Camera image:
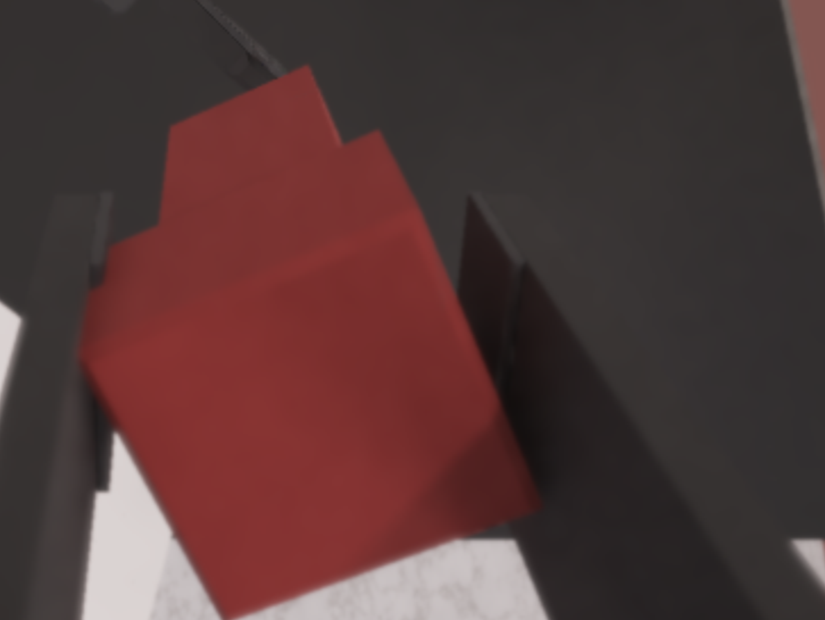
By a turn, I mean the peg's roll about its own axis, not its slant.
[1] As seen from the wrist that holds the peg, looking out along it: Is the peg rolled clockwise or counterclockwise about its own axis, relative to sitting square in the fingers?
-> Counterclockwise
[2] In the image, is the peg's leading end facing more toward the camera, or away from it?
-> Away
